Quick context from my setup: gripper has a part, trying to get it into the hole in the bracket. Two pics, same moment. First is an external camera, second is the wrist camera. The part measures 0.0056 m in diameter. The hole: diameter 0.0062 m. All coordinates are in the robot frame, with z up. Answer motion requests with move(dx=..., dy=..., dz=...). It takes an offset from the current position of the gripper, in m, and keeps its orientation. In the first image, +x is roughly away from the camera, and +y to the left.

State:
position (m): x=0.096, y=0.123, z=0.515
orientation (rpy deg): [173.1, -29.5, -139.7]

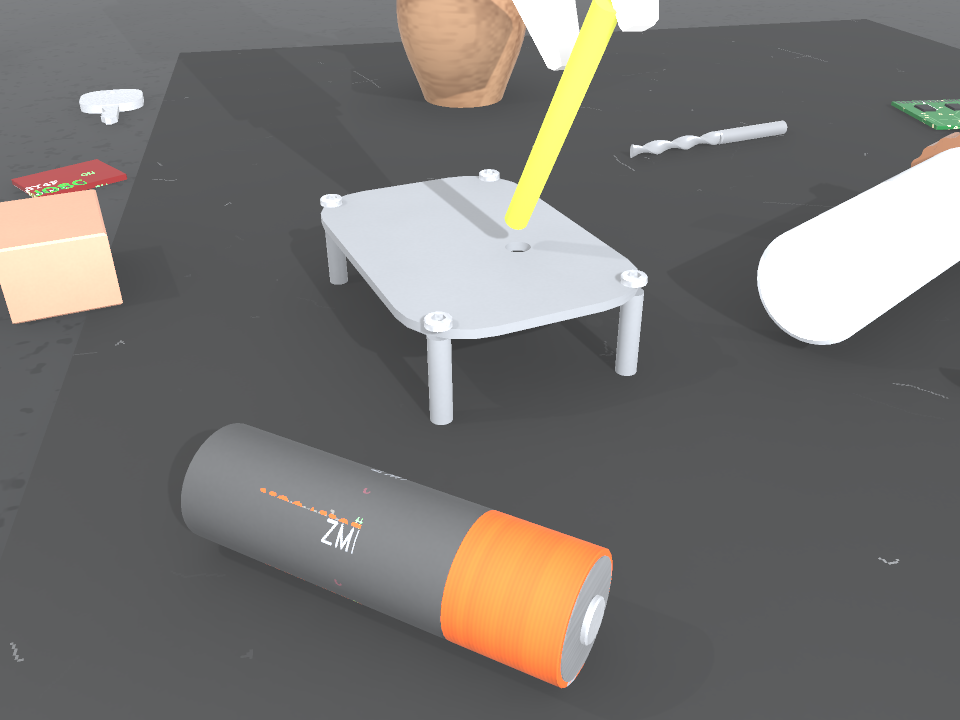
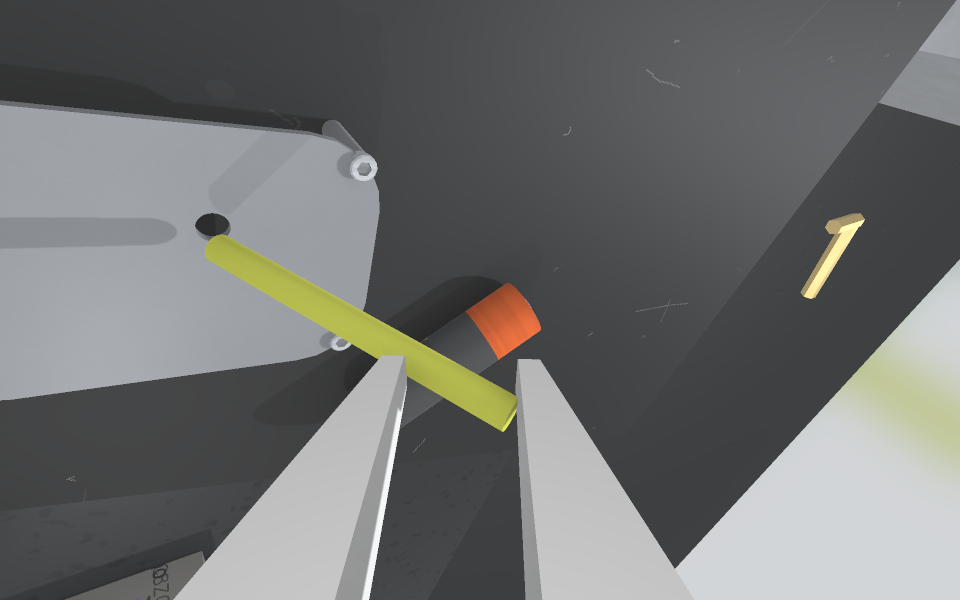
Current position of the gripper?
x=0.096, y=0.123, z=0.515

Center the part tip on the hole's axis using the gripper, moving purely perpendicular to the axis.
move(dx=0.000, dy=-0.001, dz=0.000)
